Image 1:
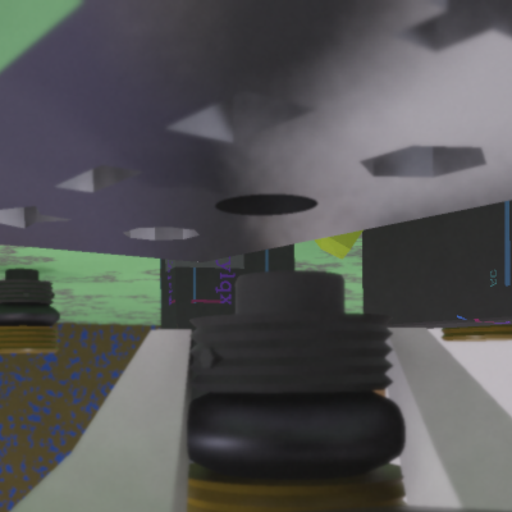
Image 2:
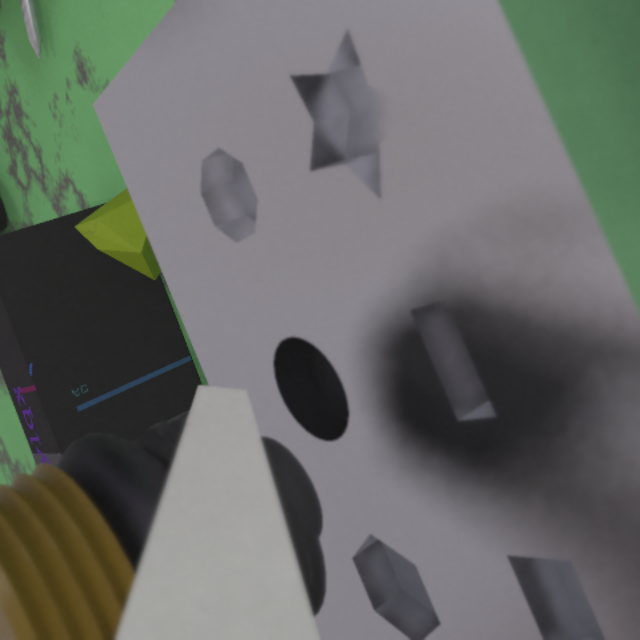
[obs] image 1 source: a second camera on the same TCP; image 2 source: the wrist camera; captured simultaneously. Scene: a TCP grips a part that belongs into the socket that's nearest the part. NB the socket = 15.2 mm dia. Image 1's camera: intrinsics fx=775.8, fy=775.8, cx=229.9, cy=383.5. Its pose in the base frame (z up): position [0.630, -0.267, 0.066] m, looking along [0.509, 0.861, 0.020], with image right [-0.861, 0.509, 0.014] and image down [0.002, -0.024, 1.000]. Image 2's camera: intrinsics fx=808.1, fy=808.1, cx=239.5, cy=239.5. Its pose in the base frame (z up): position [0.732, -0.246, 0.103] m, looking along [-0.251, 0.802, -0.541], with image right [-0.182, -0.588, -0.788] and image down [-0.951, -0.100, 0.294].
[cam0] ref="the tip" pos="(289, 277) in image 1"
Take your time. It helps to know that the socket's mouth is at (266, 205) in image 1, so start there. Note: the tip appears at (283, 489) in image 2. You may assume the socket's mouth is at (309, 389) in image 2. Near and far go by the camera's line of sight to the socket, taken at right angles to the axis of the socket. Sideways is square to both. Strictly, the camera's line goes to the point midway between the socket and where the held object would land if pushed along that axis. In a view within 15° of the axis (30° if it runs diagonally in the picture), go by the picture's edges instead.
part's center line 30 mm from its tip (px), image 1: (291, 497)
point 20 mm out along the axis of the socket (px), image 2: (188, 453)
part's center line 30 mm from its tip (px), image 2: (64, 623)
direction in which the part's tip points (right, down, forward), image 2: [0.79, -0.29, 0.55]
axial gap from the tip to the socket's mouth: 11.6 mm
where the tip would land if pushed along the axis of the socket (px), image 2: (350, 449)
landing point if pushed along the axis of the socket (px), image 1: (288, 190)

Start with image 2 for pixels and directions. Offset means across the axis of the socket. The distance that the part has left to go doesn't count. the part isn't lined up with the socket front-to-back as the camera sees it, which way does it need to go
back, away from the camera

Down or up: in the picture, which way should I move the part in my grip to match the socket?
up

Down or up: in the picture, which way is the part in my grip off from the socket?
down
